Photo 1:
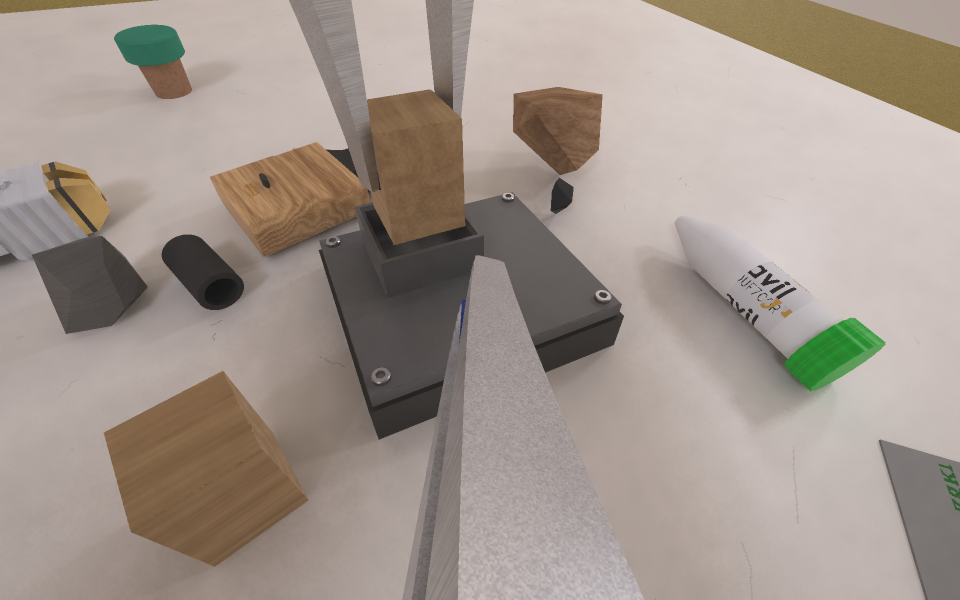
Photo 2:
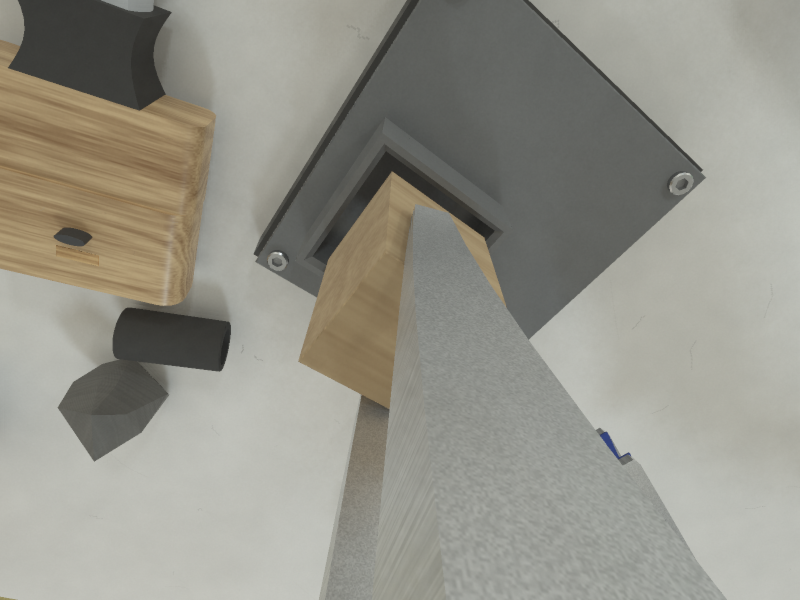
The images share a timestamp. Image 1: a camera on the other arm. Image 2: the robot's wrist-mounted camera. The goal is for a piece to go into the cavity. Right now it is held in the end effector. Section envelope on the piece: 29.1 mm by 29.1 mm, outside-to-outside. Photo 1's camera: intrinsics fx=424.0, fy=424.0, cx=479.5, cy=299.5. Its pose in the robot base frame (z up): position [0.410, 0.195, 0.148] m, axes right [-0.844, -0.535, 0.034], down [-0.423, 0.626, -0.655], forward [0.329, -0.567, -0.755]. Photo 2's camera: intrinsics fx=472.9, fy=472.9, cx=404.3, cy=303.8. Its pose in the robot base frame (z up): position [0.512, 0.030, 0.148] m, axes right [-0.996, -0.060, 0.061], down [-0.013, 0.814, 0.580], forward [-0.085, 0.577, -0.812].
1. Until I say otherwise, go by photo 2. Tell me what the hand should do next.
It's lined up and straight, so push it straight in.
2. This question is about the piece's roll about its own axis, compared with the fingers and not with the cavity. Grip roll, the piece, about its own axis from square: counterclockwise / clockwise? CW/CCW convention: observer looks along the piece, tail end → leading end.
Clockwise
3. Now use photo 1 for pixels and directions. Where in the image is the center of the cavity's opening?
(416, 220)
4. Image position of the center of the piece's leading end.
(418, 216)
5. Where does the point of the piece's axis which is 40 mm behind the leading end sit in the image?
(406, 116)
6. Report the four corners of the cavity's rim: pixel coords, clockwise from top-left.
(363, 208), (441, 190), (473, 232), (386, 256)
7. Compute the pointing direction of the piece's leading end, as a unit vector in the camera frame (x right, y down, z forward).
[0.00, 0.71, 0.71]
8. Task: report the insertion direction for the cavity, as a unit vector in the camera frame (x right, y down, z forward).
[0.00, 0.71, 0.71]
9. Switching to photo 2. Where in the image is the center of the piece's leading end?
(405, 248)
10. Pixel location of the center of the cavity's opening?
(402, 246)
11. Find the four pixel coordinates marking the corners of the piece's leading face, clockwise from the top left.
(392, 171), (484, 237), (416, 312), (328, 258)
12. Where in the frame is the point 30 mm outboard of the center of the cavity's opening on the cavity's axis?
(401, 308)
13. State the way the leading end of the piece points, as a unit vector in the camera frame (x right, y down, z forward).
[0.00, -0.54, 0.84]
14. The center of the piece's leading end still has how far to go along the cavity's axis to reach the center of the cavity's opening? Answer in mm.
2 mm
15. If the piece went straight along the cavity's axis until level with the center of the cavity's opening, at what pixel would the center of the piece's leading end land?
(405, 244)
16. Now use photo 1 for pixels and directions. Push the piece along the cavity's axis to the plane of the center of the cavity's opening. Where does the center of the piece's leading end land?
(418, 220)
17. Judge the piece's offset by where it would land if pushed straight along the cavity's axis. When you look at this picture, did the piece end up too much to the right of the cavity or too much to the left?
right
